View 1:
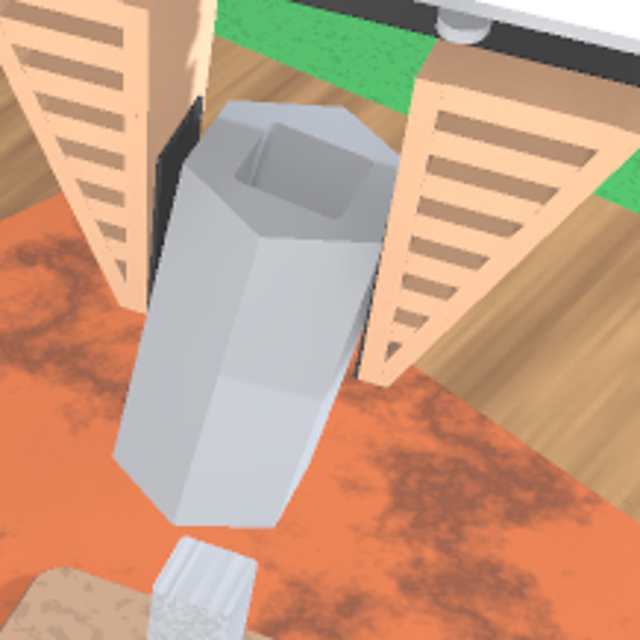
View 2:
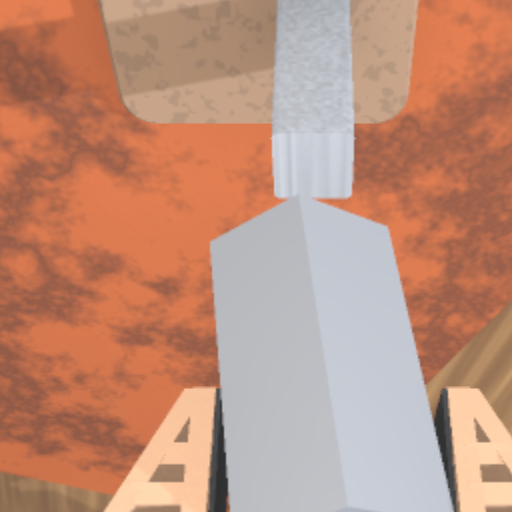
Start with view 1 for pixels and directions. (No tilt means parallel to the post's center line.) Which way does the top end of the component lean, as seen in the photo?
Right

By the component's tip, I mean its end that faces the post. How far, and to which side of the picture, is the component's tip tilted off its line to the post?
6.6° to the left

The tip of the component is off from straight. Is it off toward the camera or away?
away

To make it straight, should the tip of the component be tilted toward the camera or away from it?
The tip should be tilted 1.6° toward the camera.

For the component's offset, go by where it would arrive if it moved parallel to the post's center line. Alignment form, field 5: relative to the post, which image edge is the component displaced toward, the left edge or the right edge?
Left edge

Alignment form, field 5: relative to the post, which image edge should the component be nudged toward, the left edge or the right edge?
Right edge

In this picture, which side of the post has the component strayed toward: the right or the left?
It has strayed toward the left.
